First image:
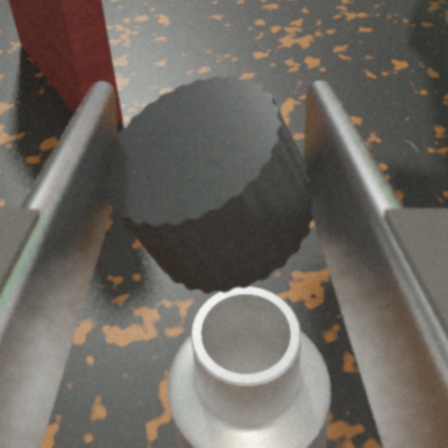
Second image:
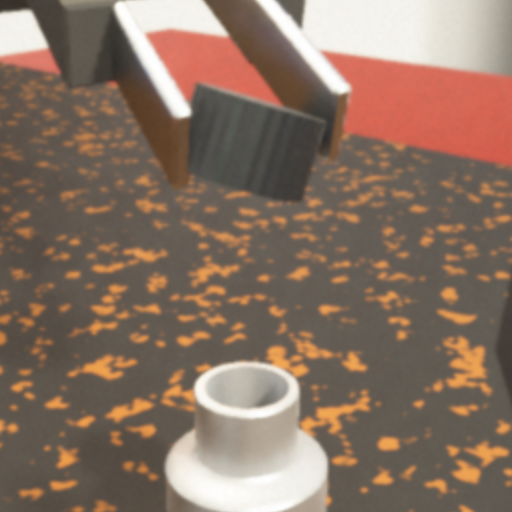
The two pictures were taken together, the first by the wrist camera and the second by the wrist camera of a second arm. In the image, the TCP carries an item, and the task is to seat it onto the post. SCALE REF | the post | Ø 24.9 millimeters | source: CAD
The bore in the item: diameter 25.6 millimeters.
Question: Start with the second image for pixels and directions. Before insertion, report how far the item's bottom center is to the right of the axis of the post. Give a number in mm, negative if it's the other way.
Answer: -2.0
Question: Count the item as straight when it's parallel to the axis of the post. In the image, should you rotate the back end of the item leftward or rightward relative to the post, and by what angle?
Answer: Leftward, 17°
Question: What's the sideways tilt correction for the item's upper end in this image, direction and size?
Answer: Left, 17°
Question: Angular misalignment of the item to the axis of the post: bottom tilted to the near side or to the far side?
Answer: near side
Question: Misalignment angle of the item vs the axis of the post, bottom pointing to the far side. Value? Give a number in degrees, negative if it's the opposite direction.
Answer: -11
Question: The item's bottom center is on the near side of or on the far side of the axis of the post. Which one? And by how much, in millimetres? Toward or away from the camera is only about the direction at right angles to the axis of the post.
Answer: 8.5 mm to the far side
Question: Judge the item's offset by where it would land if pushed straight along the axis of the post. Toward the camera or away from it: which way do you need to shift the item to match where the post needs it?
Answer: Toward
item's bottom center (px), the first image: [232, 213]
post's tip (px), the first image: [245, 331]
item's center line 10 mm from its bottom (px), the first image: [209, 178]
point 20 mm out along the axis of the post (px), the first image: [242, 275]
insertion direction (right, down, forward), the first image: [0.07, 0.81, 0.59]
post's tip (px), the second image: [246, 387]
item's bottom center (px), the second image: [237, 181]
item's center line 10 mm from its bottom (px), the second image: [250, 139]
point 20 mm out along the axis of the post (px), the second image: [246, 310]
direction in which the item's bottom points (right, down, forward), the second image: [-0.29, 0.94, 0.19]
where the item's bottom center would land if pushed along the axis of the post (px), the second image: [238, 369]
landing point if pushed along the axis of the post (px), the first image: [241, 368]
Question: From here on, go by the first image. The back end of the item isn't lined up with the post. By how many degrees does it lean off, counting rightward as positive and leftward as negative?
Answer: -20°
